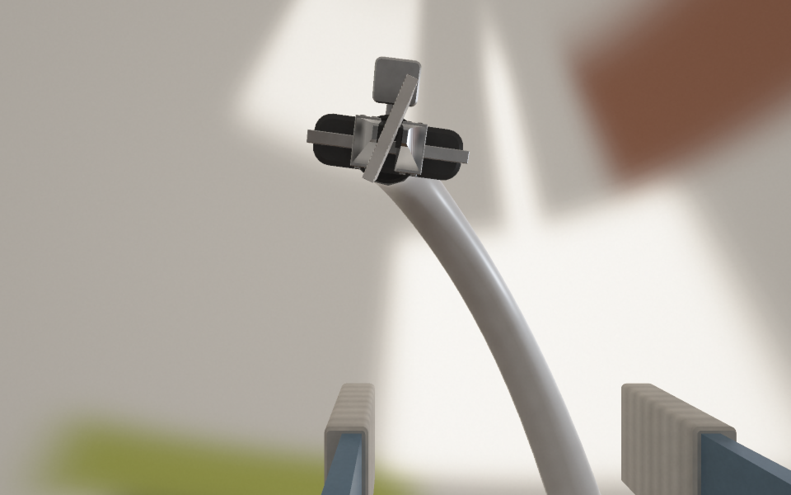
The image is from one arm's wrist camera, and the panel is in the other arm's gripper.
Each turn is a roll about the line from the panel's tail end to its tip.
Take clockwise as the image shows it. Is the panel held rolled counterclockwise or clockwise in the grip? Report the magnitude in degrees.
Clockwise, 17.3°
